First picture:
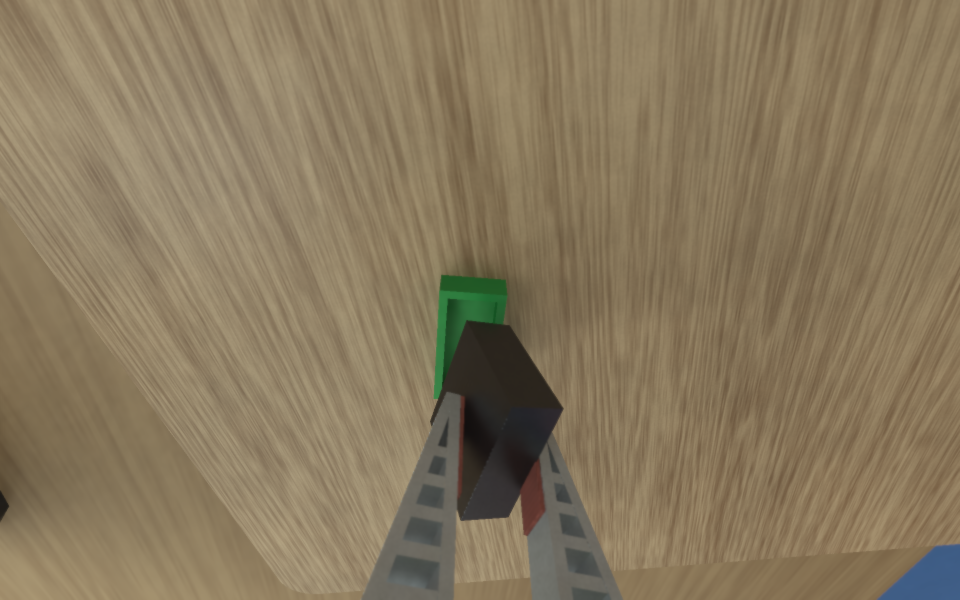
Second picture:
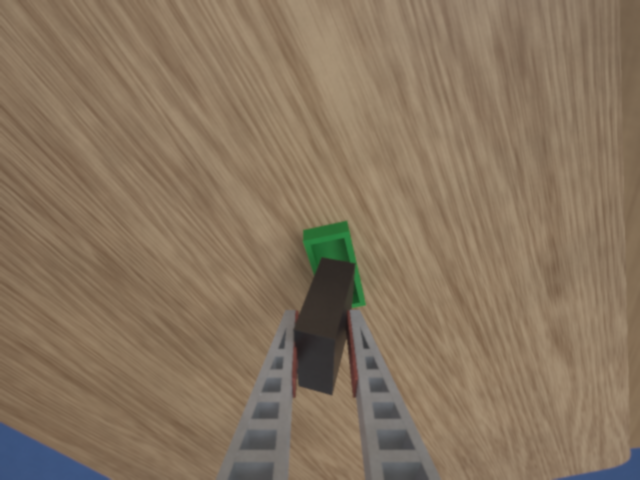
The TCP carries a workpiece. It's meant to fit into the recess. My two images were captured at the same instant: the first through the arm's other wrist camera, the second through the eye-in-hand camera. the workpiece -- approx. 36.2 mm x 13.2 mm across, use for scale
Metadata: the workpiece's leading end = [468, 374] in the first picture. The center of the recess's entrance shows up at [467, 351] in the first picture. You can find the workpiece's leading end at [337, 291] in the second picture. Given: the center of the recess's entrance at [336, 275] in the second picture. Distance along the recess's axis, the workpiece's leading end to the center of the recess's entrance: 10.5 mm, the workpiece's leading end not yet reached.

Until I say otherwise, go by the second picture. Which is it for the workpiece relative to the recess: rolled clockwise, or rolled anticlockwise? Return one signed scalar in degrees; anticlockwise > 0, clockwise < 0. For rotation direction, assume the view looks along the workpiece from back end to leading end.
-14

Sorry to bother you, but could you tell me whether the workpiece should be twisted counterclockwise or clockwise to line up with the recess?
Counterclockwise

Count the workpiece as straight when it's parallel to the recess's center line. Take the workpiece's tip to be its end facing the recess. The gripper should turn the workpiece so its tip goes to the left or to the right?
So the tip goes to the left.

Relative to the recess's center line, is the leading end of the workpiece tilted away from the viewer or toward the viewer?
toward

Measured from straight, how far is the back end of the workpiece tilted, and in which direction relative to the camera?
5°, away from the camera

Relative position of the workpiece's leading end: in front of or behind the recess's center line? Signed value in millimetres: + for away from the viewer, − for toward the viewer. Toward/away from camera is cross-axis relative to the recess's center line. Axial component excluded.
-0.2
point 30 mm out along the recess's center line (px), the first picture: [465, 426]
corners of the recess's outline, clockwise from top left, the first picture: [447, 298], [497, 302], [485, 396], [441, 393]
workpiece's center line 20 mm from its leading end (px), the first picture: [490, 424]
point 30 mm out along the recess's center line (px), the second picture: [341, 328]
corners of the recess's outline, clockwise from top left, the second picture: [310, 244], [344, 237], [360, 302], [329, 308]
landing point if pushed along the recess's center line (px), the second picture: [335, 275]
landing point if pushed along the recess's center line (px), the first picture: [468, 351]
